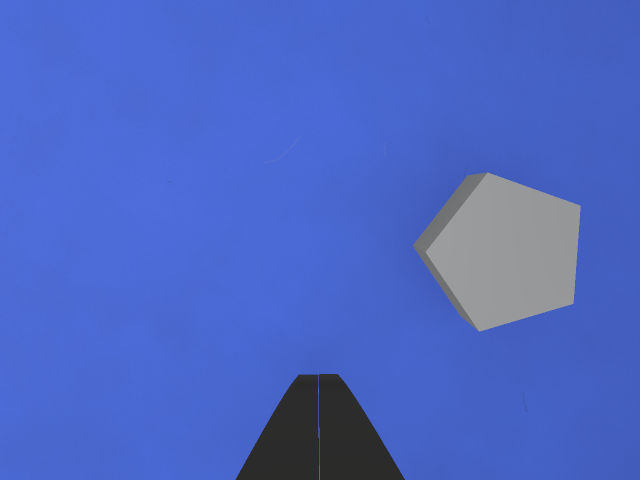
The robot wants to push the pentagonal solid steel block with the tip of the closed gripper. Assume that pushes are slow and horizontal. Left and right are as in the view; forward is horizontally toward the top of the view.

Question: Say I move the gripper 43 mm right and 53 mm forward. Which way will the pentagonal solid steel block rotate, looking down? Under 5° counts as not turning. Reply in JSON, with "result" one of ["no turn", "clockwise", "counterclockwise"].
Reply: {"result": "clockwise"}

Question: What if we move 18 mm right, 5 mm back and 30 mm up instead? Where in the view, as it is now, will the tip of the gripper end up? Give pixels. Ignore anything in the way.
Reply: (380, 442)

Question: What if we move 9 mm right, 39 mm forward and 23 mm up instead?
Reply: (347, 291)
